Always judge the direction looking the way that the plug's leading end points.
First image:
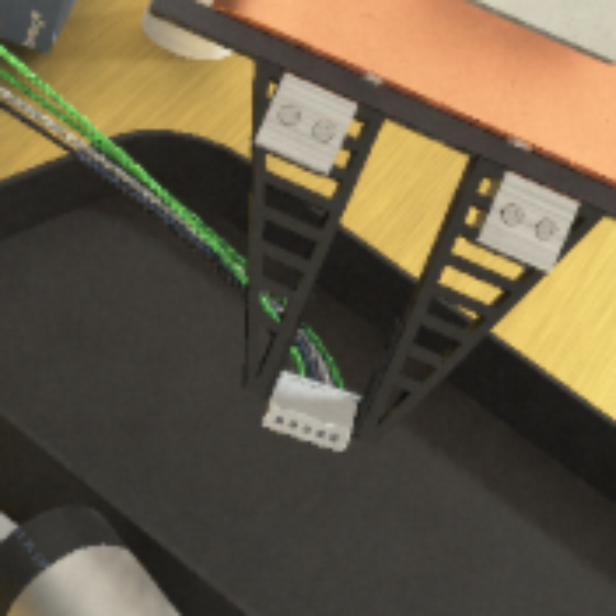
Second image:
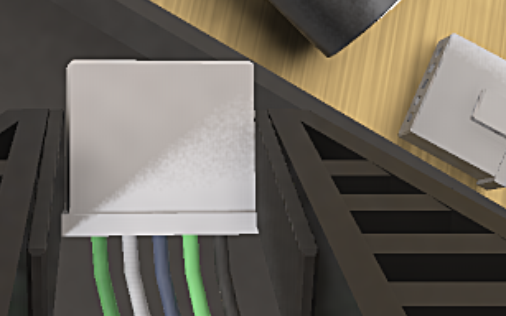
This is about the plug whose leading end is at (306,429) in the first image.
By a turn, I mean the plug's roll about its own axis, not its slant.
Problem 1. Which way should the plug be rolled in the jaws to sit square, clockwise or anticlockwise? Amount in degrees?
6.0° anticlockwise
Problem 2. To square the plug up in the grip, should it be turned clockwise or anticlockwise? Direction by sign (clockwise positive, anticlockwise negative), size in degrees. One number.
-6.0
